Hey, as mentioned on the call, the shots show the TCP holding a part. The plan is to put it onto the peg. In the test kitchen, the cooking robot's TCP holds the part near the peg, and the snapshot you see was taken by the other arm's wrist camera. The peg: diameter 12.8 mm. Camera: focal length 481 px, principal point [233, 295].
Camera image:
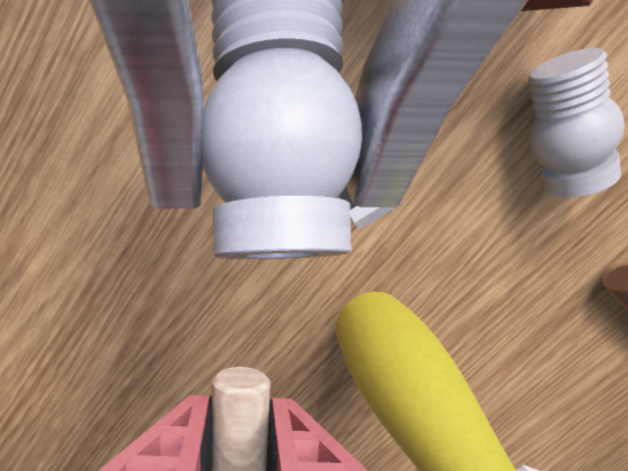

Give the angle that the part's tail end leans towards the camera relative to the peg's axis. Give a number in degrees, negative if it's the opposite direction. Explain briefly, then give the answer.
If it were straight, the part would be seen about 79° from end-on
It's seen about 93° from end-on
Its tail end leans 93 - 79 = 14° further from the camera, so its leading end points nearer to the camera
=> -14
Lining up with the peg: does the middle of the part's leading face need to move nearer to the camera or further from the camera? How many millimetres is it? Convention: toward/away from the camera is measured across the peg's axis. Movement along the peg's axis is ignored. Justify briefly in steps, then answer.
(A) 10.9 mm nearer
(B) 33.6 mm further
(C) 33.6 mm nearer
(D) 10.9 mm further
Leading end at [281, 255], peg at [241, 377]
Gap along the axis ≈ 29.4 mm
Pushed straight on, it lands at [273, 402]
Its miss has a component of 24.1 px nearer to the camera
Scale that way ≈ 2.21 px/mm
Offset = 24.1 / 2.21 = 10.9 mm
=> D
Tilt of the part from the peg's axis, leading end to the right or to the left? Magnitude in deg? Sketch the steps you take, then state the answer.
Leading end at [281, 255]
30 mm back along its center line: [277, 86]
If it were straight, that would be at [290, 73]
The difference has a component of 11.3 px to the left
At about 5.89 px/mm, that's 11.3 / 5.89 = 1.9 mm
Its tail end leans asin(1.9 / 30) = 4° that way, so its leading end points to the right
=> 4 deg right
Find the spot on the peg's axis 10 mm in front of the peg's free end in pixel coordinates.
[242, 334]
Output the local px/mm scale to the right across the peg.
4.6
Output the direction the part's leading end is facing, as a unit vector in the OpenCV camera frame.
[0.02, 1.00, 0.02]
